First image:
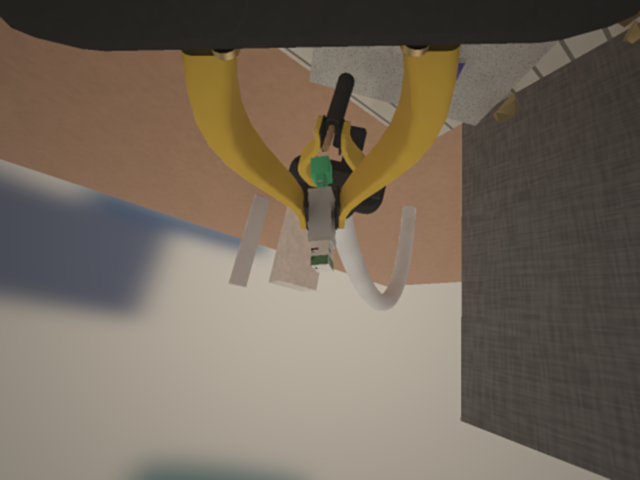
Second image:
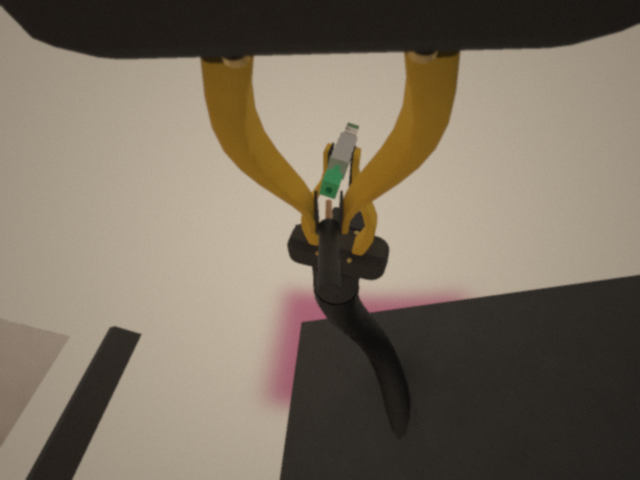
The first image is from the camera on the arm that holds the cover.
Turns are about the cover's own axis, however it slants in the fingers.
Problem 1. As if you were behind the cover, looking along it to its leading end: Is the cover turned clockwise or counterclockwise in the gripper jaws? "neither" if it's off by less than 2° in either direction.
counterclockwise

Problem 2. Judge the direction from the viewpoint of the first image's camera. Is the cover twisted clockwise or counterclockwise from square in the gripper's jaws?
counterclockwise
